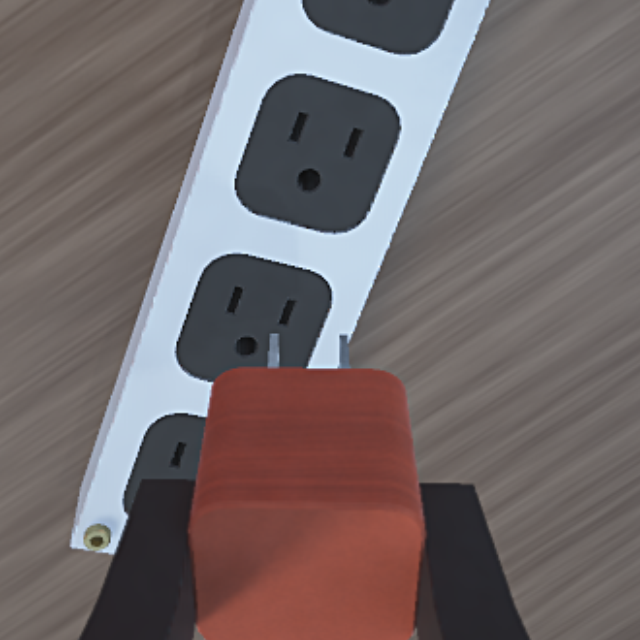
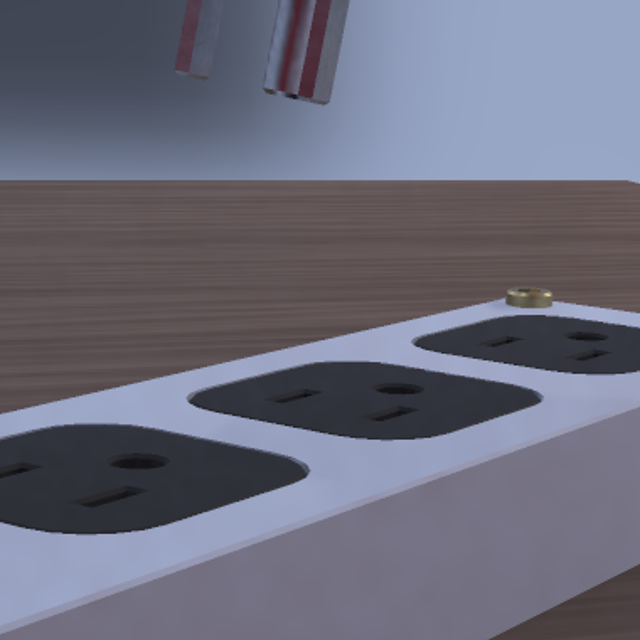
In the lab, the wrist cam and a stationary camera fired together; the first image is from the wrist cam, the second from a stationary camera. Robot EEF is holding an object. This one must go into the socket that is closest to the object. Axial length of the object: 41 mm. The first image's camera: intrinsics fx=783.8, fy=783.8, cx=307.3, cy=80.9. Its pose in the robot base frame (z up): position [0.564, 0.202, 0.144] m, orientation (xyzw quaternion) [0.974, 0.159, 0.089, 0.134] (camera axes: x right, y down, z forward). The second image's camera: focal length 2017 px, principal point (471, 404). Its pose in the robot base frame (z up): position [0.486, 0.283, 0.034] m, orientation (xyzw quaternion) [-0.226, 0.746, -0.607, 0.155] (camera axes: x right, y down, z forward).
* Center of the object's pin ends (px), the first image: (308, 367)
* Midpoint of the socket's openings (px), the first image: (254, 325)
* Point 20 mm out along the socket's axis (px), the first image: (260, 382)
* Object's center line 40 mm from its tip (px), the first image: (306, 575)
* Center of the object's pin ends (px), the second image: (267, 93)
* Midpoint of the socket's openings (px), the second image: (368, 397)
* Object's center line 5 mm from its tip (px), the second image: (276, 44)
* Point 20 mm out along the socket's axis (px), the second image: (374, 215)
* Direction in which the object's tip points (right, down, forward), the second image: [-0.20, 0.97, 0.13]
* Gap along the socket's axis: 33.2 mm
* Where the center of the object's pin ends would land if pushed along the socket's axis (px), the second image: (260, 414)
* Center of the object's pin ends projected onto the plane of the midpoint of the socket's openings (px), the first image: (289, 275)

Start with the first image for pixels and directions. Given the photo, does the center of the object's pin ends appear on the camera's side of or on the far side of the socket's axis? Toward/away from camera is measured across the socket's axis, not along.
Camera's side

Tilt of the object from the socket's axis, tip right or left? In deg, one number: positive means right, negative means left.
+9

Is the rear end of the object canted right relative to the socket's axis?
No

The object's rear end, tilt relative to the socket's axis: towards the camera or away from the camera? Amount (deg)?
Away, 6 degrees

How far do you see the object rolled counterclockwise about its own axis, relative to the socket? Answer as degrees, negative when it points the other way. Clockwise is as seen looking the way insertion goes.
+20

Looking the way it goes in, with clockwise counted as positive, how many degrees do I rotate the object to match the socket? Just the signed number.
+20

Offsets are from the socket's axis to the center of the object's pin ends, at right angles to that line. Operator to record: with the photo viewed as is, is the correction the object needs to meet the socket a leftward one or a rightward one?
Leftward

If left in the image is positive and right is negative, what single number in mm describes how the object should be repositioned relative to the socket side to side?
+9.7 mm

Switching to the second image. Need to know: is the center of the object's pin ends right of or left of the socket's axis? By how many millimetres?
Left, 11.4 mm

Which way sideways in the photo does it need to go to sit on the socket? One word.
right

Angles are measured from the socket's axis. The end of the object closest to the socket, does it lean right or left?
It leans left.
